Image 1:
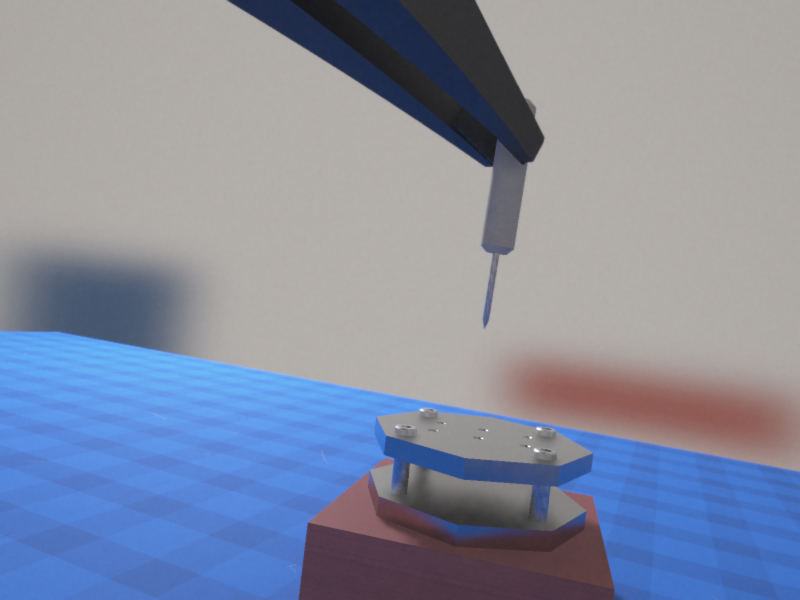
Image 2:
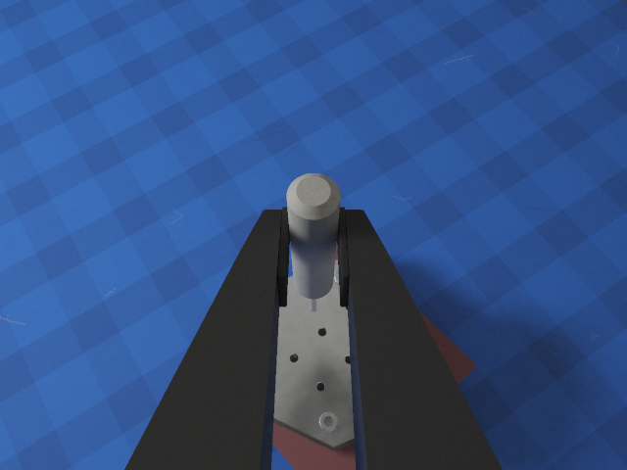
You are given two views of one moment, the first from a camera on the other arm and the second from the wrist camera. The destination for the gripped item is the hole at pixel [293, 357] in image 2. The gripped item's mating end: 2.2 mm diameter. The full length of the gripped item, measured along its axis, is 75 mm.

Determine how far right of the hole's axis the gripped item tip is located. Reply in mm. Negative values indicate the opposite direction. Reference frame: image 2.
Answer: 8.3
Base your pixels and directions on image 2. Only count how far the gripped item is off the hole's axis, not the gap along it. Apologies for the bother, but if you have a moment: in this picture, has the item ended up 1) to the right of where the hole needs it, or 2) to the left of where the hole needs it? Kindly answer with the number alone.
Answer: 1
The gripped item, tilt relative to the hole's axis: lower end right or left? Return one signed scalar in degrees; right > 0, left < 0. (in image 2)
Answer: -2
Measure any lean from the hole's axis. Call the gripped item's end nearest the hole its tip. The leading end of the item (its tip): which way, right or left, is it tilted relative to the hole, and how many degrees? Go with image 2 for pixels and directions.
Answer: Left, 2°
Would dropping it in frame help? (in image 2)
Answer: Yes
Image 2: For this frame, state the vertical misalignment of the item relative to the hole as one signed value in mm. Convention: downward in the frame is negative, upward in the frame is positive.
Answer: +6.8 mm
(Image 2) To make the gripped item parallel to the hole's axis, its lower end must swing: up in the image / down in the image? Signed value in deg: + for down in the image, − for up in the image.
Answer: -1
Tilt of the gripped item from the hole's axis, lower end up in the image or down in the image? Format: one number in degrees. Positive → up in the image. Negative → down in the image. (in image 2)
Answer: -1
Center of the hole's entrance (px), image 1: (440, 422)
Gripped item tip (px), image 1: (484, 328)
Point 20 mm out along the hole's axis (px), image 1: (447, 363)
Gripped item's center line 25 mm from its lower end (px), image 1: (496, 253)
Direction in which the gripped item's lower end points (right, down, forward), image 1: [-0.15, 0.99, 0.02]
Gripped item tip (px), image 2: (313, 312)
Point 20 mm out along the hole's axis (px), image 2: (289, 343)
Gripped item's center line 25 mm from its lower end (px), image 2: (313, 283)
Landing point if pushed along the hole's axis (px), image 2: (316, 339)
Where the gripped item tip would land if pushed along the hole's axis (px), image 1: (472, 428)
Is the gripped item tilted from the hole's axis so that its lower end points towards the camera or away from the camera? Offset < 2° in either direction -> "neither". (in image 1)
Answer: neither
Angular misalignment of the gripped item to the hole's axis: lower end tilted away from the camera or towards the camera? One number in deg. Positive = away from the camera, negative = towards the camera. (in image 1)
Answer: 1
